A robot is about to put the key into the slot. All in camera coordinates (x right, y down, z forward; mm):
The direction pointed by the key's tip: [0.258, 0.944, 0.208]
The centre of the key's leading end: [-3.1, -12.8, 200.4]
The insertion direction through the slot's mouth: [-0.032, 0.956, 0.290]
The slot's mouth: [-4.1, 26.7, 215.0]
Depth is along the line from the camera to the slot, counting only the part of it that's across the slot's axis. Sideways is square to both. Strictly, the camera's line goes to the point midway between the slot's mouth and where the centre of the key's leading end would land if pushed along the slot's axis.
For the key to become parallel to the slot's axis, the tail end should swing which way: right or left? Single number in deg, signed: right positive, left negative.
17
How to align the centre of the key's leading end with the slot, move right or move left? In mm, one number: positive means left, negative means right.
-0.4
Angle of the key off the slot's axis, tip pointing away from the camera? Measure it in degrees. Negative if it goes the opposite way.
-5
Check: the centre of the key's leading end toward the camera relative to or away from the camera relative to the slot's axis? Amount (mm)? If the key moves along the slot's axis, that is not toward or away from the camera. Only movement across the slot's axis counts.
Toward, 2.5 mm
